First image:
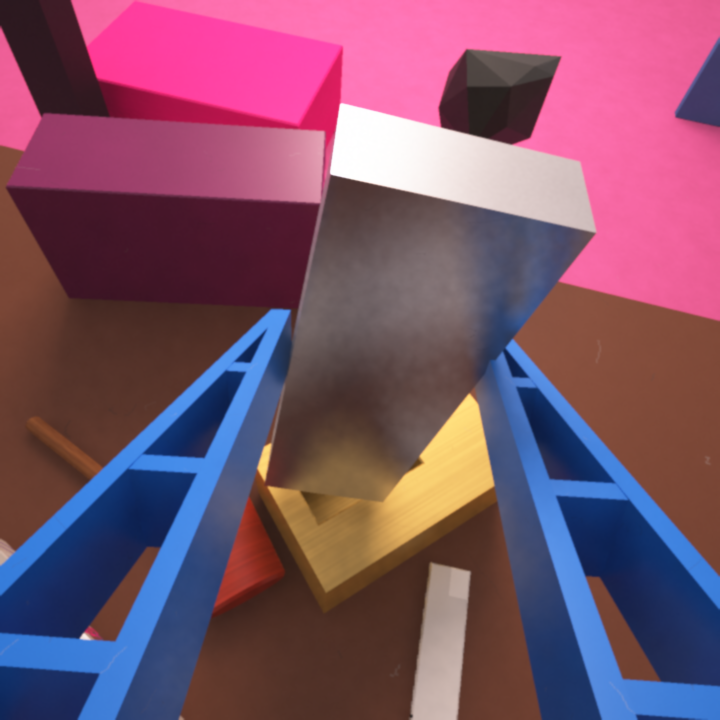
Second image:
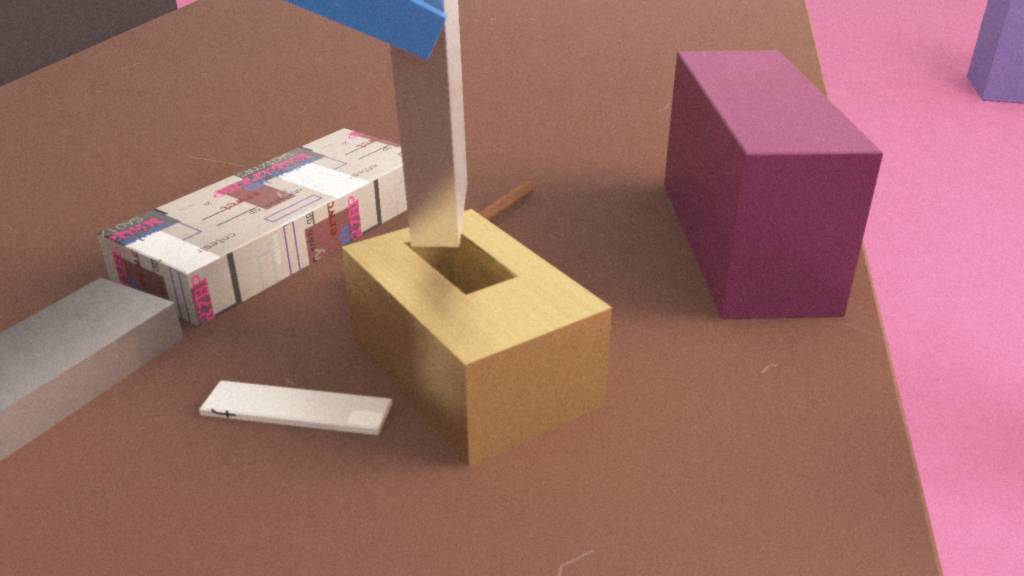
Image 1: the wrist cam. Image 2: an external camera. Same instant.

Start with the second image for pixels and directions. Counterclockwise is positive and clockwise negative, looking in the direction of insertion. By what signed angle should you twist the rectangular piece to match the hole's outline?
+36°

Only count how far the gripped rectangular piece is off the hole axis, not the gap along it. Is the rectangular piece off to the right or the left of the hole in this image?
The left

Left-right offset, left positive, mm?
5.4 mm

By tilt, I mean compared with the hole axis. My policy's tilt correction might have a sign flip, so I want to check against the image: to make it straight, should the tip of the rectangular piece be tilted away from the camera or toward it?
The tip should be tilted toward the camera.

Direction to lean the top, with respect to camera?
Away from the camera.

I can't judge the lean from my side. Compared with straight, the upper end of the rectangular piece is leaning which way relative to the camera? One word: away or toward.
toward

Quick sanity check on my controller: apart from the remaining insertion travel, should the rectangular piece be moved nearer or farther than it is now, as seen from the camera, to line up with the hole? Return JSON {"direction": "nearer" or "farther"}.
{"direction": "nearer"}

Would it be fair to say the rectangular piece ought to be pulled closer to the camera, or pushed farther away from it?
pulled
